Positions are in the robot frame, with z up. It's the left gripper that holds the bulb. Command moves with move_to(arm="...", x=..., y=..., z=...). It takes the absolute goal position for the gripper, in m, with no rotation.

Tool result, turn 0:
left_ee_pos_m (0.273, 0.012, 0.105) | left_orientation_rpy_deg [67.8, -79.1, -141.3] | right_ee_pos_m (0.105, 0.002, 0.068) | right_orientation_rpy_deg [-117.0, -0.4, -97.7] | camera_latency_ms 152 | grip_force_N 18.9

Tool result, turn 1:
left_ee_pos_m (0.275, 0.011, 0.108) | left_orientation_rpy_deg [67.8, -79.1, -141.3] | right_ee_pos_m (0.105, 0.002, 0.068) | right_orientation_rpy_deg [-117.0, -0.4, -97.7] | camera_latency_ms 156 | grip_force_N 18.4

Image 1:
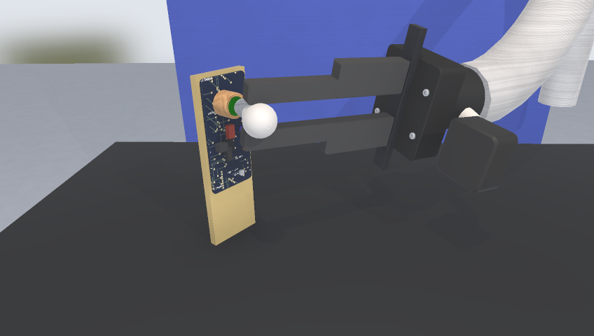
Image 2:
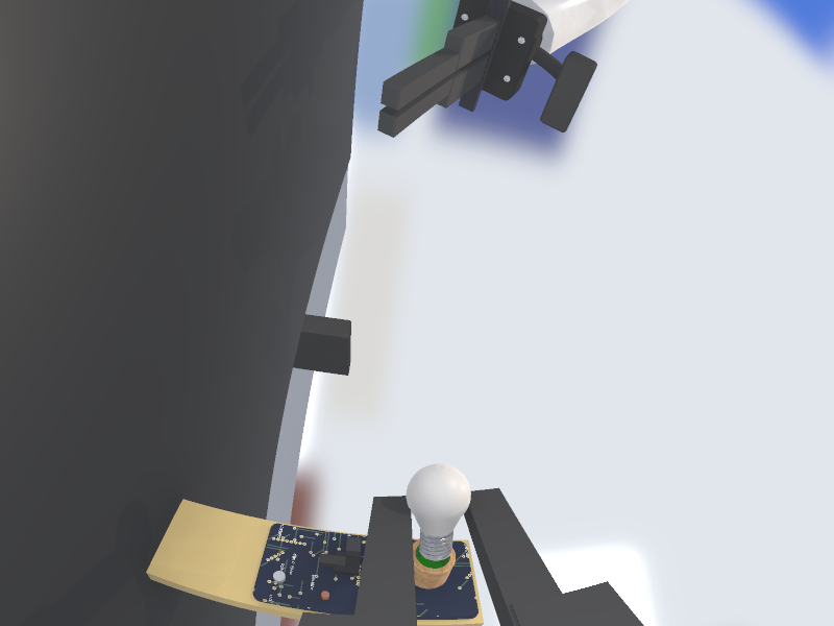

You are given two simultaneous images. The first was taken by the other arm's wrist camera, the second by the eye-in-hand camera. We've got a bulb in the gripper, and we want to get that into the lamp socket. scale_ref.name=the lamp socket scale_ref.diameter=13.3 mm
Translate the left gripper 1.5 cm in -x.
move_to(arm="left", x=0.260, y=0.011, z=0.108)
